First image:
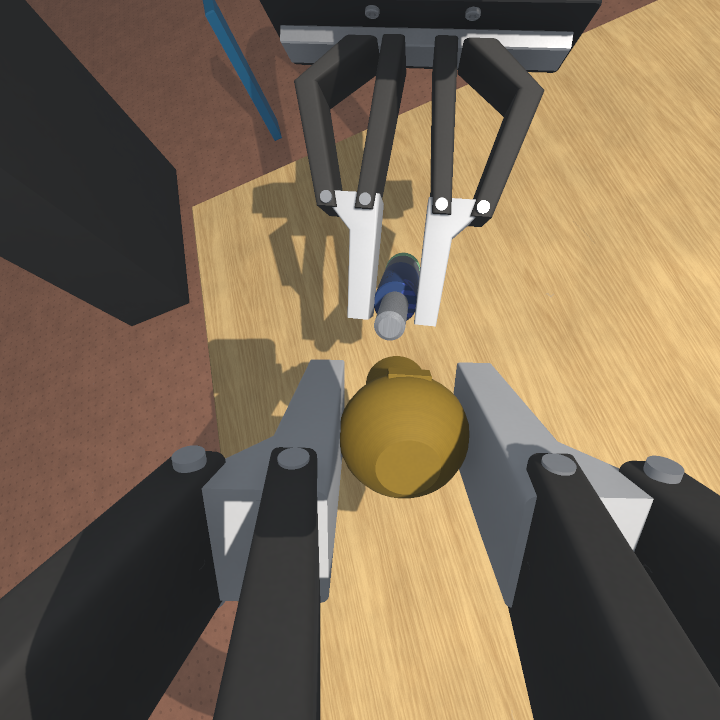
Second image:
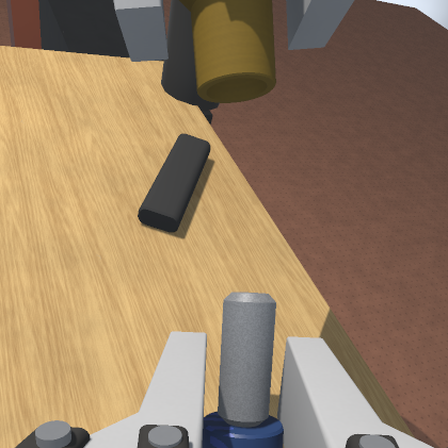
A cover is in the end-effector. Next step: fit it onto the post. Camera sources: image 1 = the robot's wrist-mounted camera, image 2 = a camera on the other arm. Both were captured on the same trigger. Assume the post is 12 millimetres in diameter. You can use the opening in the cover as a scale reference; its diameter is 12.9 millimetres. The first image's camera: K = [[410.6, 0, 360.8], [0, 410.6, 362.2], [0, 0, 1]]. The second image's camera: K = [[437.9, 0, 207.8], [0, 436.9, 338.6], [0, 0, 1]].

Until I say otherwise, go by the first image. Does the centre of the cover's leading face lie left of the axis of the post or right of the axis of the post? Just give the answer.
Right
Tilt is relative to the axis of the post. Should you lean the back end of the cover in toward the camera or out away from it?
away
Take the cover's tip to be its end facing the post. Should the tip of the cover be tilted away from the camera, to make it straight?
No
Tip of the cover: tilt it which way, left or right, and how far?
7° to the right
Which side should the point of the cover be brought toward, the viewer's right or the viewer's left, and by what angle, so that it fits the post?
The viewer's right, 7°
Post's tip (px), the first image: (389, 327)
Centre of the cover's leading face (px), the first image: (395, 382)
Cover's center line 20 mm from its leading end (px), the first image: (400, 419)
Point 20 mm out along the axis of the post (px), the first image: (384, 349)
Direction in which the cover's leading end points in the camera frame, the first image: [0.01, -0.39, 0.92]
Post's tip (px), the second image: (250, 292)
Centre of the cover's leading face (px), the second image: (236, 90)
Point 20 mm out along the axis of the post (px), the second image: (255, 201)
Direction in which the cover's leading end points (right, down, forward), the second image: [0.08, 0.98, 0.20]
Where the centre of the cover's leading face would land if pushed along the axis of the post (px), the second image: (225, 291)
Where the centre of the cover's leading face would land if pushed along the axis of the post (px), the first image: (403, 328)
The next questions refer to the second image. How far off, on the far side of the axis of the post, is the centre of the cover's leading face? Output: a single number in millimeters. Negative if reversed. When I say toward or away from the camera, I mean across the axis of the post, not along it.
-0.5
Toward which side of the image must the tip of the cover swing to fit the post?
Left
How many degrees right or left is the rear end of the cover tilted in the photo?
7° left.
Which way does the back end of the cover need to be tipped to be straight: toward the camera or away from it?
The back end needs to be tipped away from the camera.
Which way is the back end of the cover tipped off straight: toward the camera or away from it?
The back end is tipped toward the camera.
